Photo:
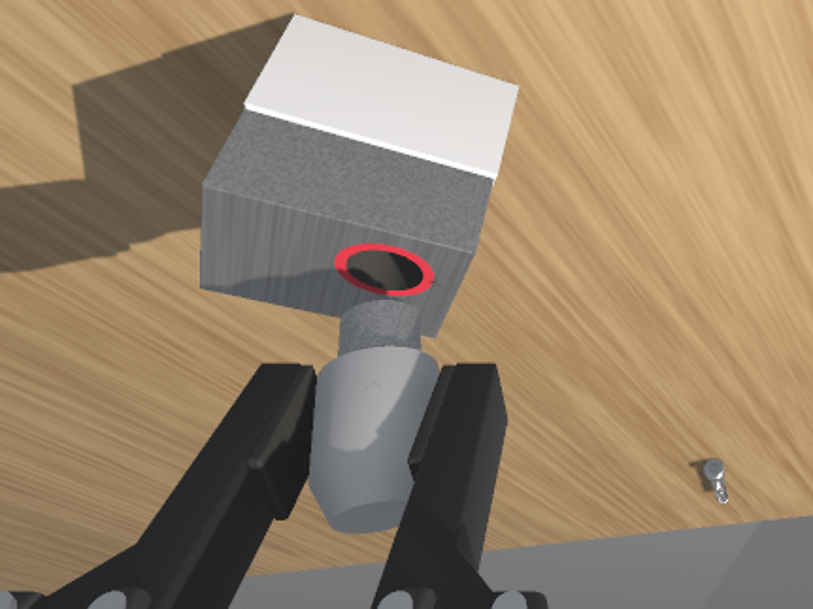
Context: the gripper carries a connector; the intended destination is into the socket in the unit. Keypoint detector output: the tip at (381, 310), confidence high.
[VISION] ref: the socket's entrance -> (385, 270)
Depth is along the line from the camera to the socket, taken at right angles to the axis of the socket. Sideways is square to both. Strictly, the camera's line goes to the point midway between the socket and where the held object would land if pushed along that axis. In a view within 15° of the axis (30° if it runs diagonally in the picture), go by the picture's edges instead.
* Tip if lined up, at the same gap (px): (372, 307)
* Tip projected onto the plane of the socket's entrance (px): (393, 273)
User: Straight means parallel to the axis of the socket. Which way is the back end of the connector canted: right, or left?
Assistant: It's canted right.
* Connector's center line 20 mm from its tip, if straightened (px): (350, 407)
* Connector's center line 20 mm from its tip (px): (378, 405)
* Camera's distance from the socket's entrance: 18.2 cm
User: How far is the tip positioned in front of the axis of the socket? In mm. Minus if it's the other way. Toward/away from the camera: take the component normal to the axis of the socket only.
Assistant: -0.4
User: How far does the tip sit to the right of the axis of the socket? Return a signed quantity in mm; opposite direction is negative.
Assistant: +1.7
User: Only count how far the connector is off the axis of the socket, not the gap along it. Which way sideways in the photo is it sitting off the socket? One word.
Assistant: right
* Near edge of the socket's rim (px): (391, 251)
